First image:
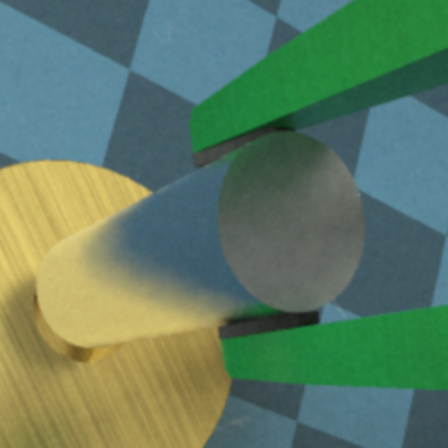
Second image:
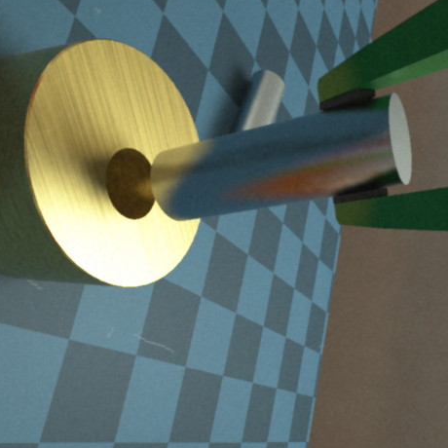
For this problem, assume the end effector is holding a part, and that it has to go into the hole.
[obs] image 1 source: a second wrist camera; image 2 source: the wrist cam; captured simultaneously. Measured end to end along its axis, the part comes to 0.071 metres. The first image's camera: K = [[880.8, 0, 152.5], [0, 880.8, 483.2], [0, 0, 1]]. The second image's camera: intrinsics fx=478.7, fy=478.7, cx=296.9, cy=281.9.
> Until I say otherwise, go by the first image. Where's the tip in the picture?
(90, 291)
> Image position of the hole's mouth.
(84, 310)
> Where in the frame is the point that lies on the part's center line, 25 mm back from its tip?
(142, 273)
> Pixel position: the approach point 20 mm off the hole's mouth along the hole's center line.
(118, 286)
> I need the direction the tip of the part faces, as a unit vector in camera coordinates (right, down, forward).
[-0.43, -0.07, 0.90]
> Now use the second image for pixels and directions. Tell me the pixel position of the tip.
(175, 186)
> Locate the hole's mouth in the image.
(132, 184)
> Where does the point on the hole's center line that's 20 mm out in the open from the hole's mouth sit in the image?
(184, 182)
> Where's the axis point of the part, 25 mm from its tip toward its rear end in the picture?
(244, 172)
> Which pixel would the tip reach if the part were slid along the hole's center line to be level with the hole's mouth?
(141, 187)
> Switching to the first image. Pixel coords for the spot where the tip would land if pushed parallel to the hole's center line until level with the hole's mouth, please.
(68, 308)
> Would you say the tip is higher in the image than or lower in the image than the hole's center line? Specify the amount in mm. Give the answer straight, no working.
0.2 mm higher
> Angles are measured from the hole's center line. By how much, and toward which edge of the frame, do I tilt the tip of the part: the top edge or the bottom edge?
7.4° toward the bottom edge
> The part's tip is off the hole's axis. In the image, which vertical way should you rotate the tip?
Down
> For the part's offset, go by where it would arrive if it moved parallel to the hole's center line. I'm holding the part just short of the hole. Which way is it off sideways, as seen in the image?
Left.
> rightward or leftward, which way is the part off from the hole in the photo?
leftward
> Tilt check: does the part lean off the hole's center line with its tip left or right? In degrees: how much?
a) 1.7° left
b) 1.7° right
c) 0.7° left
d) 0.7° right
a
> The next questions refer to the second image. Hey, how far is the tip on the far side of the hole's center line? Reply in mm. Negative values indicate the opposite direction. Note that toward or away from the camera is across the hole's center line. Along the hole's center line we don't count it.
3.5
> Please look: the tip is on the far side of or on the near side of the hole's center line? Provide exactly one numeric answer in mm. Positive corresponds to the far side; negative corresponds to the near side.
3.5
